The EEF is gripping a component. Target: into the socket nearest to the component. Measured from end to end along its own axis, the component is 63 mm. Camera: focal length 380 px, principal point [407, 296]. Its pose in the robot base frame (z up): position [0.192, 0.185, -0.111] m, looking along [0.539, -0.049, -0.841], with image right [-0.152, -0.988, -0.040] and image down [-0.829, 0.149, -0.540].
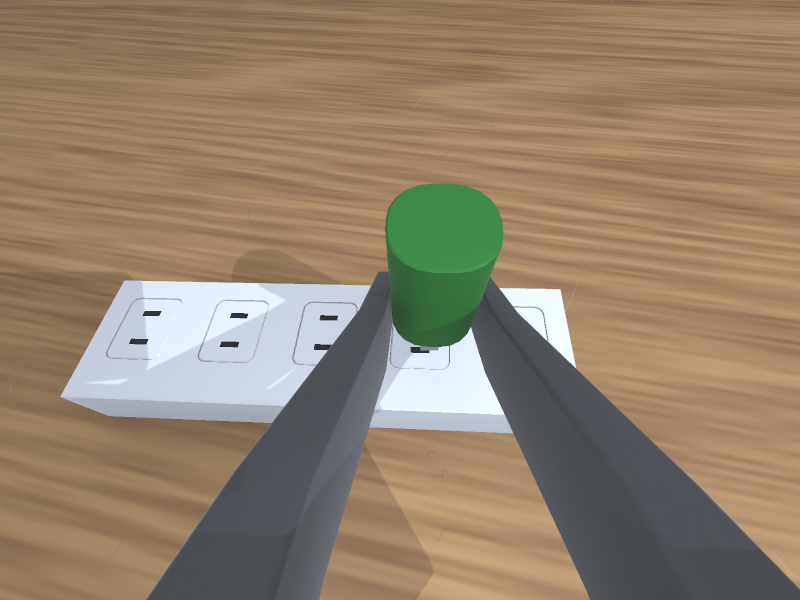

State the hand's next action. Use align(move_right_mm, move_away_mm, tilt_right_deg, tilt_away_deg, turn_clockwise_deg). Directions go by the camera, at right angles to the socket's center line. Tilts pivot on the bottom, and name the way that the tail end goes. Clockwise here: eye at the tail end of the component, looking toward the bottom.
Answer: align(-3.2, 1.5, -2, 5, 1)

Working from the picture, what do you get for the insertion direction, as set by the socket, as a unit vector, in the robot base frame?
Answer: [0.00, 0.00, -1.00]

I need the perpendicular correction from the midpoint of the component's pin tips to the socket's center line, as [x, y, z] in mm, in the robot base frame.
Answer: [2.0, 2.9, 0.0]

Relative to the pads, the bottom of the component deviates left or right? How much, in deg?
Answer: 0 degrees

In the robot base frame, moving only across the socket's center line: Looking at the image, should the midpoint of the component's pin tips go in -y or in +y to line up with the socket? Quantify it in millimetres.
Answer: +y, 3 mm
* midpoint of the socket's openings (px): [420, 334]
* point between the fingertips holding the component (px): [432, 298]
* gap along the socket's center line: 5 mm
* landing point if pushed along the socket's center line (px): [429, 338]
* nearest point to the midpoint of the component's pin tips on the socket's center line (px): [420, 328]
